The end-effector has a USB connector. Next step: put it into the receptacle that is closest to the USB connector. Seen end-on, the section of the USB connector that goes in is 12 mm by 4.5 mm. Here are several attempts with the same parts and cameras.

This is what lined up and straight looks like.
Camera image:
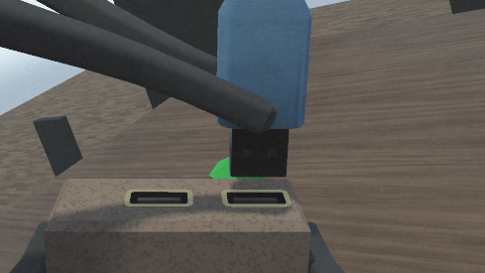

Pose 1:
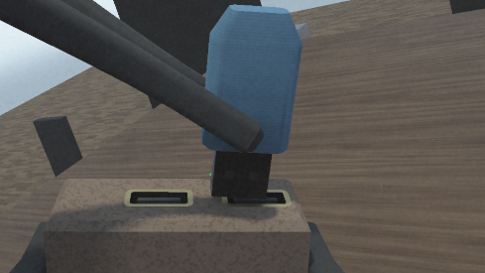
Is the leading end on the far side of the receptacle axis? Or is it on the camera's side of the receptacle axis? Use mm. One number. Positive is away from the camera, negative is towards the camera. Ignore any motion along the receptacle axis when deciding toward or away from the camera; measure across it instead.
-1

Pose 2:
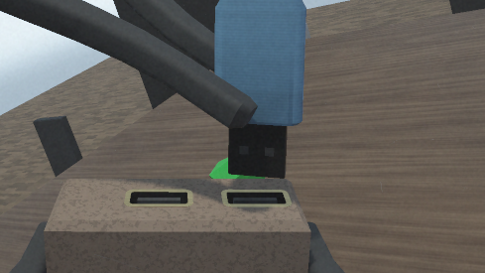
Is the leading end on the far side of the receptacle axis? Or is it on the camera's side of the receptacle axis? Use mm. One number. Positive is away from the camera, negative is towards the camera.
-2

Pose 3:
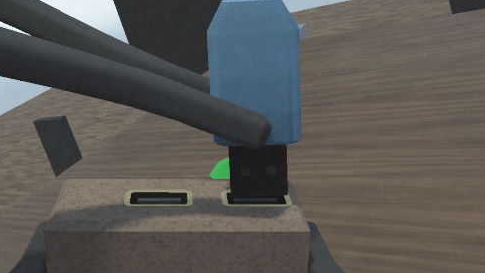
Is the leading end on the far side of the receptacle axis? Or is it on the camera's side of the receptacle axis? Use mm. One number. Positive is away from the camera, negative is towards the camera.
-2
